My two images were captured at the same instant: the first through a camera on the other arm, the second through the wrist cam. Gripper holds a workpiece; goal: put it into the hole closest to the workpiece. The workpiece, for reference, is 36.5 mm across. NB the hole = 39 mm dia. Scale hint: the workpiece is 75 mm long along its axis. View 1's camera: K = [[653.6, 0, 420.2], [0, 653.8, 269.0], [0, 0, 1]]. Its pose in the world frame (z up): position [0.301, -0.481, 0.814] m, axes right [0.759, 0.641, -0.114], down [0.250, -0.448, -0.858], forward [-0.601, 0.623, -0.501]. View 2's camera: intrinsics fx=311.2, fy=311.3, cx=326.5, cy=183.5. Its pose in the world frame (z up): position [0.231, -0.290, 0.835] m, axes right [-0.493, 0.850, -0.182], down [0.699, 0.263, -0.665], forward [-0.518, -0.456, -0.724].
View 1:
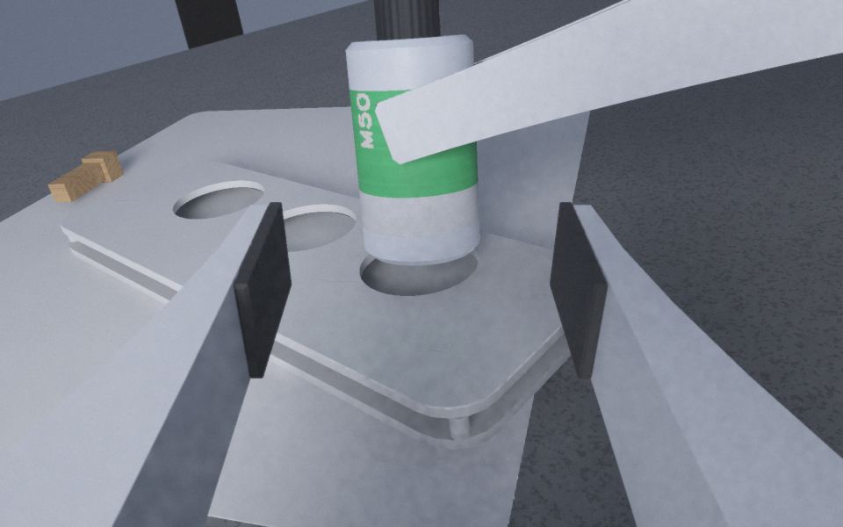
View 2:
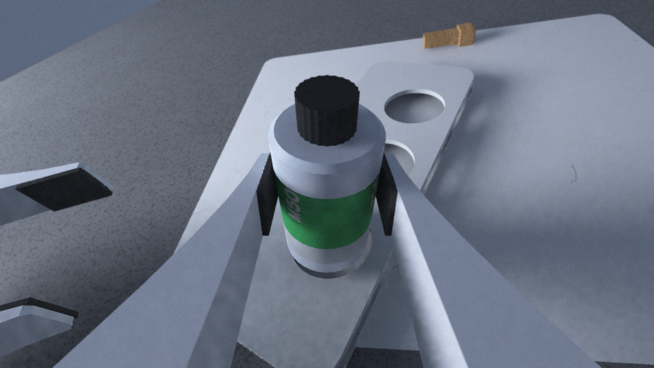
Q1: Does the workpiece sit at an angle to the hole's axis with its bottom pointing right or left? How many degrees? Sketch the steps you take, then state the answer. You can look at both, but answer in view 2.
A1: Bottom at [326, 237]
50 mm back along its center line: [326, 157]
If it were straight, that would be at [300, 157]
The difference has a component of 25.3 px right
At about 2.95 px/mm, that's 25.3 / 2.95 = 8.6 mm
Its top leans asin(8.6 / 50) = 10° that way, so its bottom points left
Answer: Left, 10 degrees
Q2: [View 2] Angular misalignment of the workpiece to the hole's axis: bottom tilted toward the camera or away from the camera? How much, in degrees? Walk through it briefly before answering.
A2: Bottom at [326, 237]
50 mm back along its center line: [326, 157]
If it were straight, that would be at [300, 157]
The difference has a component of 6.3 px toward the camera
At about 1.95 px/mm, that's 6.3 / 1.95 = 3.2 mm
Its top leans asin(3.2 / 50) = 4° that way, so its bottom points away from the camera
Answer: Away, 4 degrees
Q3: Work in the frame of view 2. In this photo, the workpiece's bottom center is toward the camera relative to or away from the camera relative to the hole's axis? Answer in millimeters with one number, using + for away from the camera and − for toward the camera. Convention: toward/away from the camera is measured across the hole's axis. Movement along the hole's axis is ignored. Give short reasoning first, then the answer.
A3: View 2: bottom at [326, 237], hole at [330, 240]
View 1: bottom at [422, 248], hole at [418, 263]
Let g be the gap along the axis, d the offset away from view 2's camera, and s the offset to the right in view 2
s ≈ -1.3 mm
In view 2 it looks 1.8 mm out along the axis: 0.55 g + 0.83 d + 0.01 s = 1.8
In view 1 it looks 4.6 mm out along the axis: 0.87 g - 0.01 d + 0.49 s = 4.6
Solving: g = 6.0 mm, d = -1.8 mm
Answer: -1.8
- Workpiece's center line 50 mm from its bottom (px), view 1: [411, 85]
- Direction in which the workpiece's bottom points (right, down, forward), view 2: [0.00, 0.66, 0.75]
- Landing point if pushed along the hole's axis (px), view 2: [329, 244]
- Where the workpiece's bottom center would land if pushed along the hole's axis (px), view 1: [424, 264]
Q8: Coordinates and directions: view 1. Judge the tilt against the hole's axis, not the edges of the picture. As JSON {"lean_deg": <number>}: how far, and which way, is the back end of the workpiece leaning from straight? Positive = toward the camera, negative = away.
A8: {"lean_deg": -10}
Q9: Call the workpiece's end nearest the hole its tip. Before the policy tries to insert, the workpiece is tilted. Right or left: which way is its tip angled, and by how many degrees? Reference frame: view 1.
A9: Left, 3 degrees
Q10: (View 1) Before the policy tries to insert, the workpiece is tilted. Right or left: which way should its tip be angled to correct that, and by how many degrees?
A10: Right, 3 degrees
